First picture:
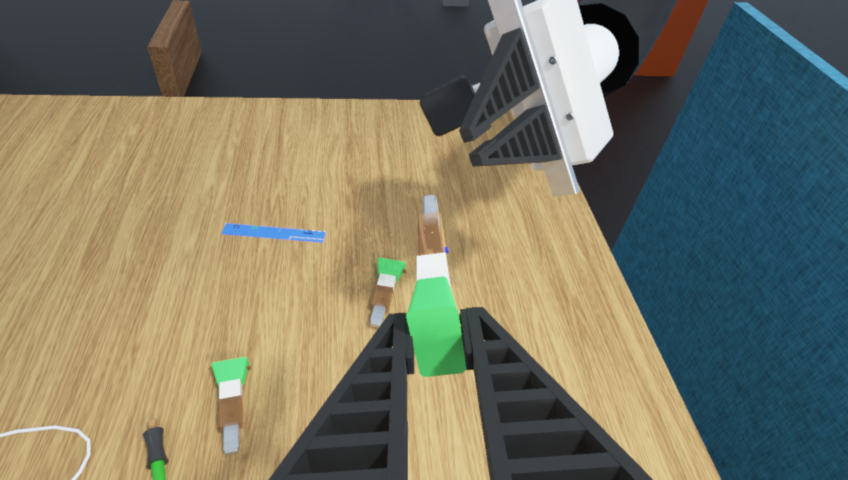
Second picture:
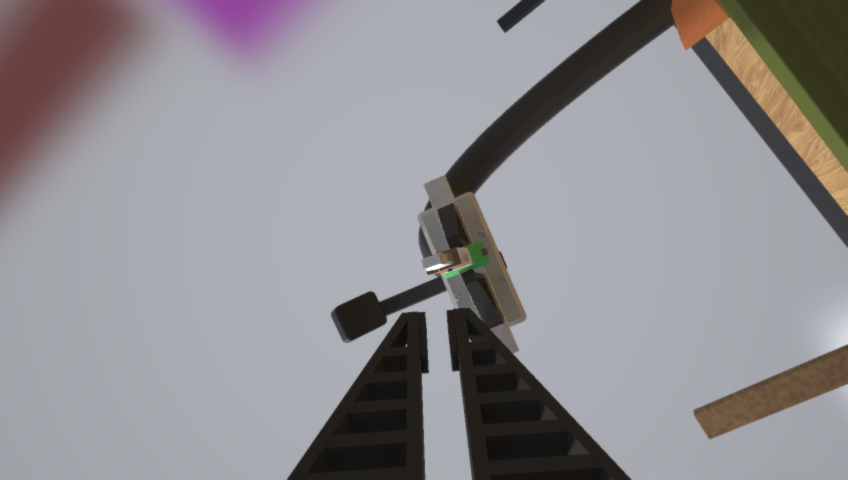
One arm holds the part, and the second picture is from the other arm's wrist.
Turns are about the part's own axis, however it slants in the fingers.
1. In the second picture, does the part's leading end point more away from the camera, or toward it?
toward

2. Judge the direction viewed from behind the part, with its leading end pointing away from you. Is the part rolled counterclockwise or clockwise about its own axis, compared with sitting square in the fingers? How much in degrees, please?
counterclockwise, 4.4°

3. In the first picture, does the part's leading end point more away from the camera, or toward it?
away

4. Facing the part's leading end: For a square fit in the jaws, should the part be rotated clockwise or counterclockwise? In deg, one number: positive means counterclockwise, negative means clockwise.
+4.4
